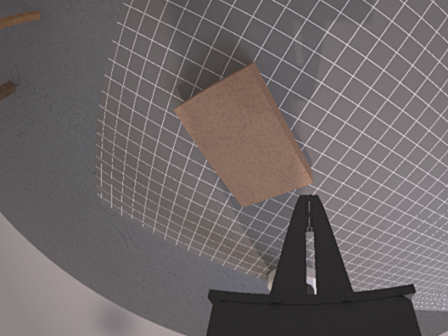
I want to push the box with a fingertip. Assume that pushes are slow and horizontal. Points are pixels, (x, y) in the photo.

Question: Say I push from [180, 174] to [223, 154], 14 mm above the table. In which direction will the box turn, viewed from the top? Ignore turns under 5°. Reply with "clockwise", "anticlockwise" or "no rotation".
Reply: no rotation
